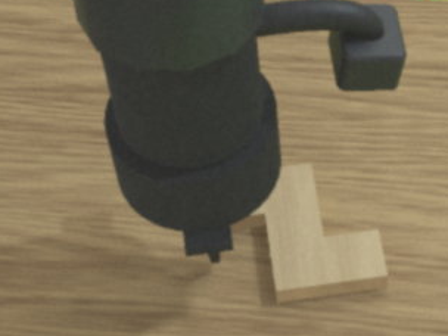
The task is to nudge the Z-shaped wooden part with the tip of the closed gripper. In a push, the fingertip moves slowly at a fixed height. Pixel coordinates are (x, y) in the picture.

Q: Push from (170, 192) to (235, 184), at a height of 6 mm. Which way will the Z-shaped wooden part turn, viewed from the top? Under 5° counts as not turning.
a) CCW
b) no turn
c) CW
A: c
